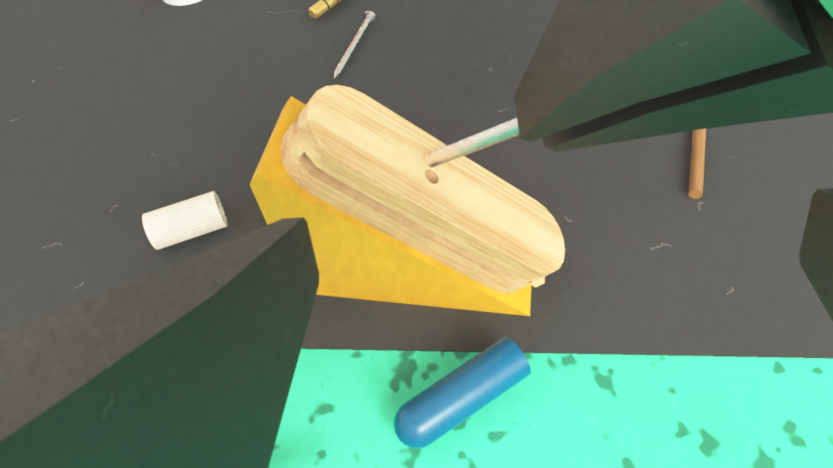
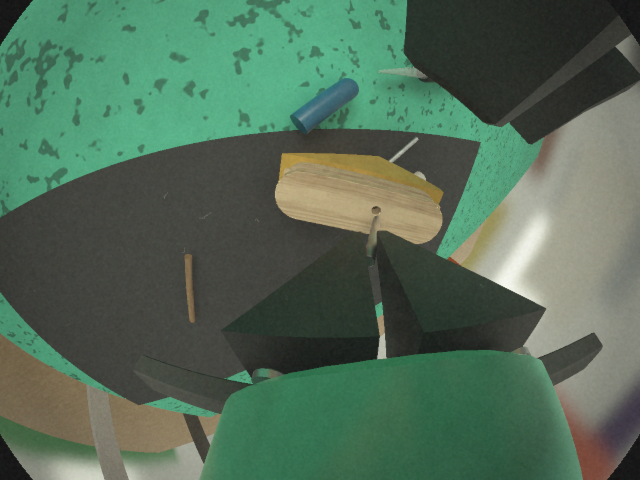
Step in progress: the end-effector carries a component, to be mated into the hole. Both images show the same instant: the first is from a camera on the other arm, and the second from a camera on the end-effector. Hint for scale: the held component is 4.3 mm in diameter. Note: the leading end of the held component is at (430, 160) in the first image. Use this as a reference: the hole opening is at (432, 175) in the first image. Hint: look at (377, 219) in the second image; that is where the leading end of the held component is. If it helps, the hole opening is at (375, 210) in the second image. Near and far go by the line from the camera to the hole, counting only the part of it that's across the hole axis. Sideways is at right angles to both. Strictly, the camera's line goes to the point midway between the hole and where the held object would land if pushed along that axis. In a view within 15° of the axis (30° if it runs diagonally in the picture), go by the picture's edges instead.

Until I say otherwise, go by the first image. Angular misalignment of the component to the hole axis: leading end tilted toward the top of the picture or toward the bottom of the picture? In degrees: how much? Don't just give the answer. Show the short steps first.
Leading end at (430, 160)
30 mm back along its center line: (513, 128)
If it were straight, that would be at (497, 100)
The difference has a component of 31.1 px toward the bottom of the picture
At about 3.9 px/mm, that's 31.1 / 3.9 = 8.0 mm
Its rear end leans asin(8.0 / 30) = 15° that way, so its leading end points toward the top of the picture
Answer: 15 deg up

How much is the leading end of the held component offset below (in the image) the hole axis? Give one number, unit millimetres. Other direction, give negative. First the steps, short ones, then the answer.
Leading end at (430, 160), hole at (432, 175)
Gap along the axis ≈ 0.7 mm
Pushed straight in, it lands at (428, 161)
Its miss has a component of 13.0 px toward the top of the picture
Scale that way ≈ 3.43 px/mm
Offset = 13.0 / 3.43 = 3.8 mm
Answer: -3.8

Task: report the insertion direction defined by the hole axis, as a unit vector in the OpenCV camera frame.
[-0.56, 0.43, 0.71]

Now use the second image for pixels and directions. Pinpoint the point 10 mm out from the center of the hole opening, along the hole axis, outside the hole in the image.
(378, 220)

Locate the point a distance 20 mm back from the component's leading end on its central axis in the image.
(374, 232)

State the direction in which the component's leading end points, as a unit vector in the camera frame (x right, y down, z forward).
[0.28, -0.38, 0.88]

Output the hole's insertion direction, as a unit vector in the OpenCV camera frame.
[0.09, -0.56, 0.82]

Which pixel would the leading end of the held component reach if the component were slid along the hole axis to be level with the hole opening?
(377, 218)
